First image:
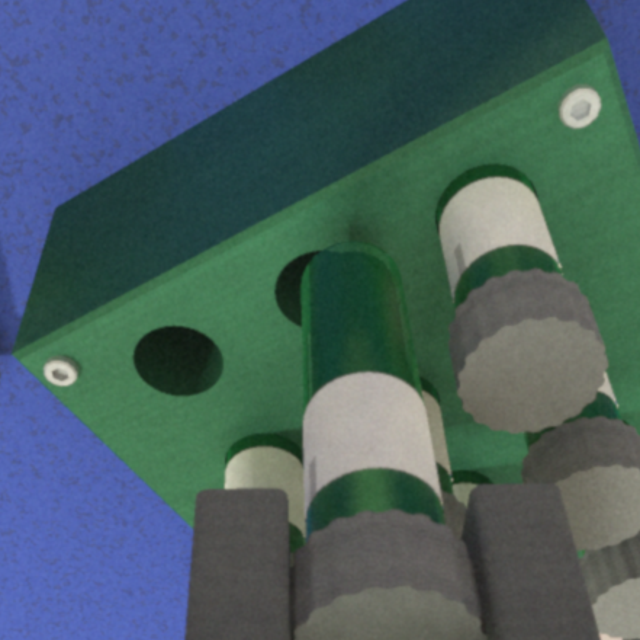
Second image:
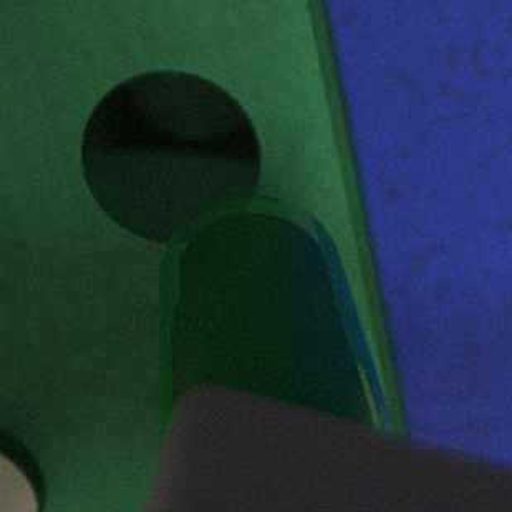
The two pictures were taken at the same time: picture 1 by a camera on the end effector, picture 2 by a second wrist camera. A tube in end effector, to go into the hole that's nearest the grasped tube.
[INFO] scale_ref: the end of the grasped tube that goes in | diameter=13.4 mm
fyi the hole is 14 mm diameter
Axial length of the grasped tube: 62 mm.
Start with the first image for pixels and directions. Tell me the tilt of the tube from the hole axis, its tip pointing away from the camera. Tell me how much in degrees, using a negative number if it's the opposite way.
6

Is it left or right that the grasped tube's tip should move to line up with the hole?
left

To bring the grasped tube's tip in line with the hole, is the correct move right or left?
left

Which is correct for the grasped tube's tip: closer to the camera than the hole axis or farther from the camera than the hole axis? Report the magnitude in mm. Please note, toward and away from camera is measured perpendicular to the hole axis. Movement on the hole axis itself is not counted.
closer, 7 mm

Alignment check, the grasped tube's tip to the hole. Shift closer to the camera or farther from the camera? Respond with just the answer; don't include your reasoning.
farther
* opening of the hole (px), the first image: (322, 292)
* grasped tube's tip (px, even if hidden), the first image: (351, 284)
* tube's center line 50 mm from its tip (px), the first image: (377, 550)
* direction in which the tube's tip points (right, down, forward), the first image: [-0.03, -0.69, 0.72]
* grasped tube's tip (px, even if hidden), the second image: (250, 276)
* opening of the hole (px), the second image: (171, 160)
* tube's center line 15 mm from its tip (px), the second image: (266, 377)
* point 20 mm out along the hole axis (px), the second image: (144, 261)
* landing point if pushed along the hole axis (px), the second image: (253, 228)
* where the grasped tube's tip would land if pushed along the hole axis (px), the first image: (347, 245)

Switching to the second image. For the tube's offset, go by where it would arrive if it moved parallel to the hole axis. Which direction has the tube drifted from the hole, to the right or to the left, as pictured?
It has drifted to the right.

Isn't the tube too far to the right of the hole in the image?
Yes
